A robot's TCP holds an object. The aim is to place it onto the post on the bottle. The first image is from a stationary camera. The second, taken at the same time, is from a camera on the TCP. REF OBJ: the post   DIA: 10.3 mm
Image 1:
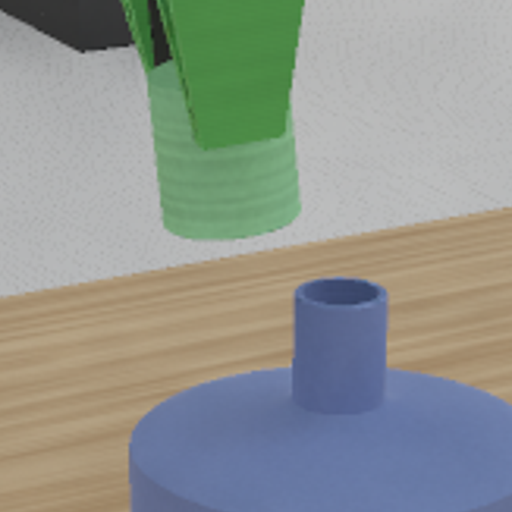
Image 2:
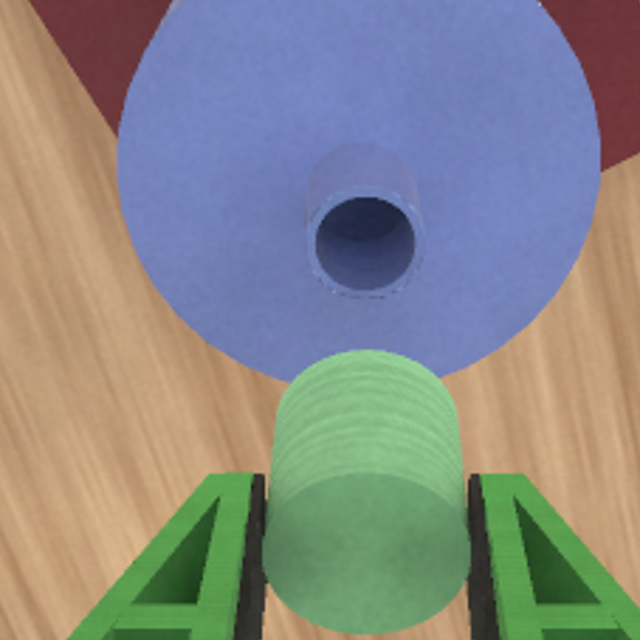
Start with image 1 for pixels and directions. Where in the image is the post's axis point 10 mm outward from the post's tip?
[342, 203]
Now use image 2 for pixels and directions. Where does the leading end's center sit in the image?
[366, 425]
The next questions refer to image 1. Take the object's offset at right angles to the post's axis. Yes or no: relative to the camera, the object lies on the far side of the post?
No
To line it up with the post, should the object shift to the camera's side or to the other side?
the other side
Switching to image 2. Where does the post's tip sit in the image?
[365, 244]
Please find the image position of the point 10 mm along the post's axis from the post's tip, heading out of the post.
[368, 291]
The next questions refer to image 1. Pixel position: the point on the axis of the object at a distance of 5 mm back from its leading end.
[227, 173]
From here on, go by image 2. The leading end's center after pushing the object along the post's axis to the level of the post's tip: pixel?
[363, 374]
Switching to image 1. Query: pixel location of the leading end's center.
[232, 218]
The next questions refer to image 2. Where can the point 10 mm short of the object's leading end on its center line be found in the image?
[366, 502]
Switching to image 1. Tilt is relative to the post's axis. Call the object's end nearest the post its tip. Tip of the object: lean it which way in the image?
Left
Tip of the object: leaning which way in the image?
Right
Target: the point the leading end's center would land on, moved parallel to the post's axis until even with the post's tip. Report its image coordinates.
[232, 300]
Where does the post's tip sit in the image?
[340, 292]
